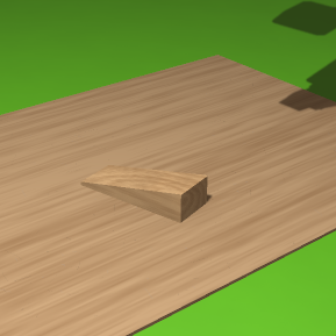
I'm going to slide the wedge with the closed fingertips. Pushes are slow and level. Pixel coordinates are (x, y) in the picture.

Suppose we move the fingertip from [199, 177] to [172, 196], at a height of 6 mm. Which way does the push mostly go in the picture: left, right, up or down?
left

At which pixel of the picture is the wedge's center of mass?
[155, 189]

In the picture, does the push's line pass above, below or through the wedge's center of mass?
Below it

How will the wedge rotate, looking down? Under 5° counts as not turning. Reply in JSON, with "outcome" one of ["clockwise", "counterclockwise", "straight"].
{"outcome": "clockwise"}
